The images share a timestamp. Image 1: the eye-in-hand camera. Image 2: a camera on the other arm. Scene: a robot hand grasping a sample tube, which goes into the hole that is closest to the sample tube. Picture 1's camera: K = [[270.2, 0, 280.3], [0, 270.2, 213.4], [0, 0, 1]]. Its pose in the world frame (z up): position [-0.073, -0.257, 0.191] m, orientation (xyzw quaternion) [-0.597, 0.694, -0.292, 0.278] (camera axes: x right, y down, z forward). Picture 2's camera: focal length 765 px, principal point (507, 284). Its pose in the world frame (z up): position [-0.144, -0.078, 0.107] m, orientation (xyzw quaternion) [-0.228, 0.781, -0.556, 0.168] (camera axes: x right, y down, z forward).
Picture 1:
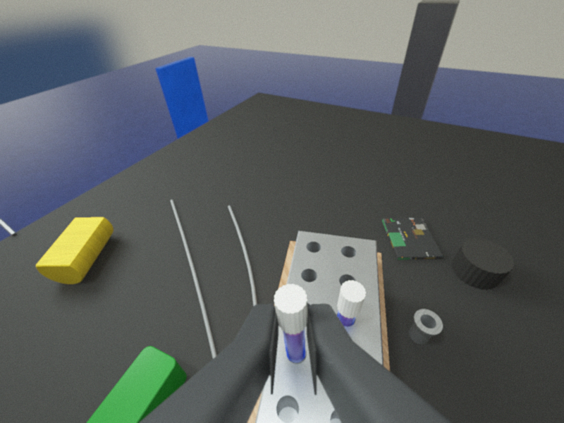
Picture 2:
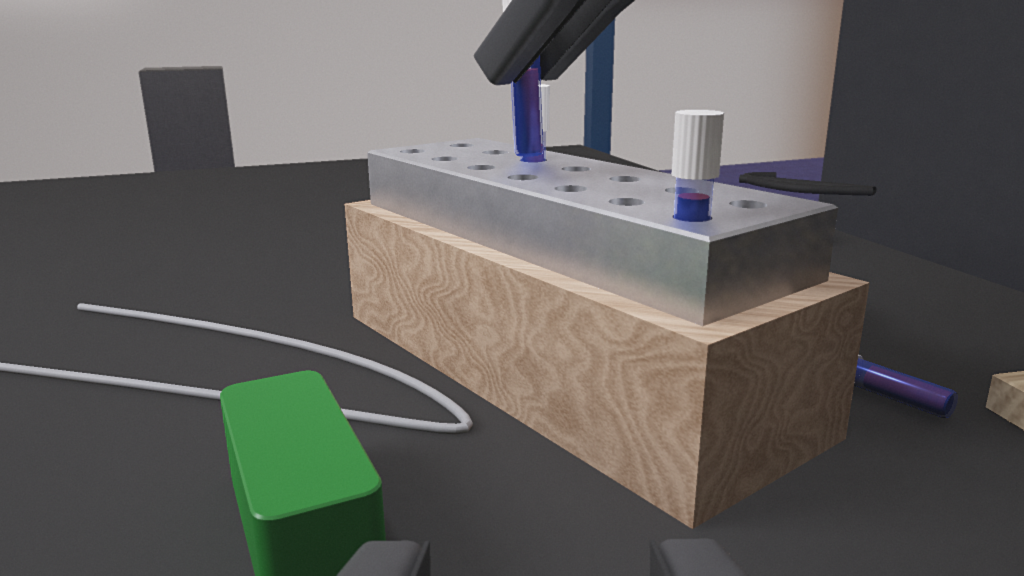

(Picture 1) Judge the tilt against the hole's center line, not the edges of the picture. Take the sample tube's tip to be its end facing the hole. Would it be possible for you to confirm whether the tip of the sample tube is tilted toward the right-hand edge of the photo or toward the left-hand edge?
It is tilted toward the right-hand edge.
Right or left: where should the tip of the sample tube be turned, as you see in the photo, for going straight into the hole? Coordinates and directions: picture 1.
left
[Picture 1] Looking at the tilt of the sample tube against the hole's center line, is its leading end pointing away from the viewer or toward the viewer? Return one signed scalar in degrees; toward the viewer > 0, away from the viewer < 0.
1
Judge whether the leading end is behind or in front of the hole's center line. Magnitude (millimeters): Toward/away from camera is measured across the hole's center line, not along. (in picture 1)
3 mm in front
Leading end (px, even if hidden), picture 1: (296, 353)
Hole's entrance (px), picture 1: (296, 353)
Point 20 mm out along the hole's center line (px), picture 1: (296, 333)
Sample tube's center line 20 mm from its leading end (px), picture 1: (293, 330)
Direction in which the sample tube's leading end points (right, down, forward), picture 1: [0.08, 0.75, 0.65]
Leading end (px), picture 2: (529, 154)
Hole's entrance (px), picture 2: (523, 177)
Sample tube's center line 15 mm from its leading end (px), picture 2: (526, 100)
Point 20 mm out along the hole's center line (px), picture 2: (522, 106)
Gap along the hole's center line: 7 mm
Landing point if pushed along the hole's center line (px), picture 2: (529, 178)
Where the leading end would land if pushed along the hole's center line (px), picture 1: (296, 359)
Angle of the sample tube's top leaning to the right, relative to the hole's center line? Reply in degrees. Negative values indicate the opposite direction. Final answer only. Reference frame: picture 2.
-3
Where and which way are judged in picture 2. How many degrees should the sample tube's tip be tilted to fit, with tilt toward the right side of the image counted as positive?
-3°
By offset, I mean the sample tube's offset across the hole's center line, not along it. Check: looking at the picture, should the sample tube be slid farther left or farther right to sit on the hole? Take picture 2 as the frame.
Farther left
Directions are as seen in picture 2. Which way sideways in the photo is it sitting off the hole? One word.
right
